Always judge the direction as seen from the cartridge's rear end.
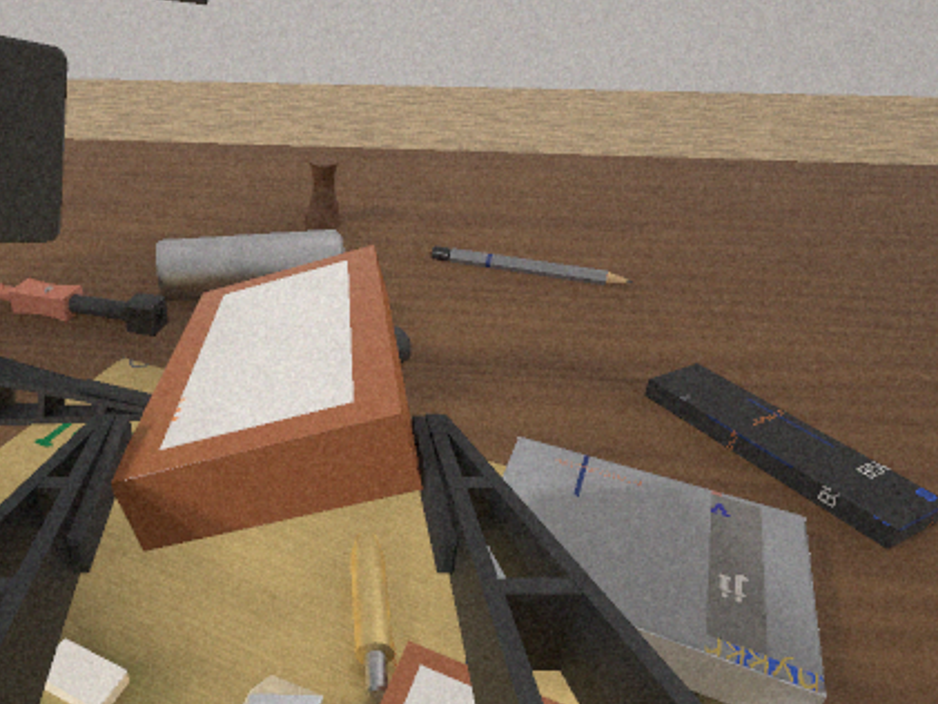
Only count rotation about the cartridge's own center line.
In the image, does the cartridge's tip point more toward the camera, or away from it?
Away
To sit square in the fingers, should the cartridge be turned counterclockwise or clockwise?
Clockwise
